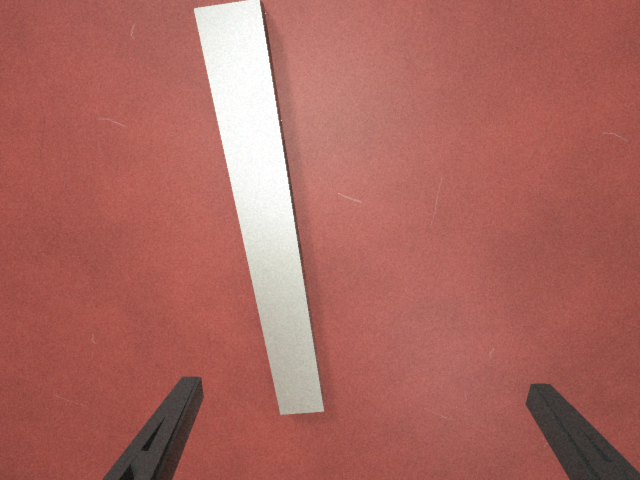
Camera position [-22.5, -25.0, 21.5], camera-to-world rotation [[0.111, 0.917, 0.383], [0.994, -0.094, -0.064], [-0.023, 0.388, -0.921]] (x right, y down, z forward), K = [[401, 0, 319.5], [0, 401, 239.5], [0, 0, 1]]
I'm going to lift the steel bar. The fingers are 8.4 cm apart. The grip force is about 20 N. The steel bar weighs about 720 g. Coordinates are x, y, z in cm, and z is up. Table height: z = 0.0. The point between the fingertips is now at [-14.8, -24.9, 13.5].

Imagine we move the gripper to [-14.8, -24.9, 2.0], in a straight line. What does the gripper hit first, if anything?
Nothing
